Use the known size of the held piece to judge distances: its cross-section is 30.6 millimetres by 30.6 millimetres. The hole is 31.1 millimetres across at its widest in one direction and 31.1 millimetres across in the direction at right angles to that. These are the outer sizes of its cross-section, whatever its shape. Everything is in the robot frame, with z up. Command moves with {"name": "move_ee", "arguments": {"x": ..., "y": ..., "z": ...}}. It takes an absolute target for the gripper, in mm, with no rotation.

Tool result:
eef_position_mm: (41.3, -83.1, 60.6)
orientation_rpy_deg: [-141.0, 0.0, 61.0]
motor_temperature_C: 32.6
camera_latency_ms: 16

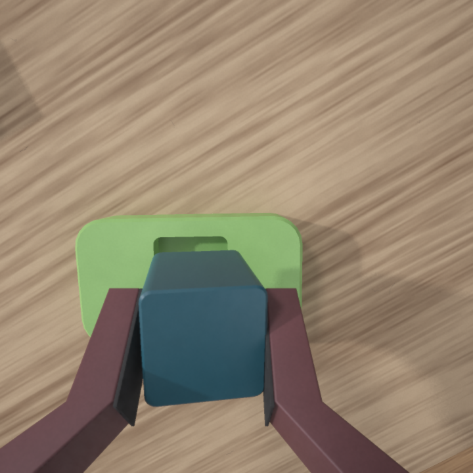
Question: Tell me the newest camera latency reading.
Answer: 16 ms
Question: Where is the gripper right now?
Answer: (41.3, -83.1, 60.6)
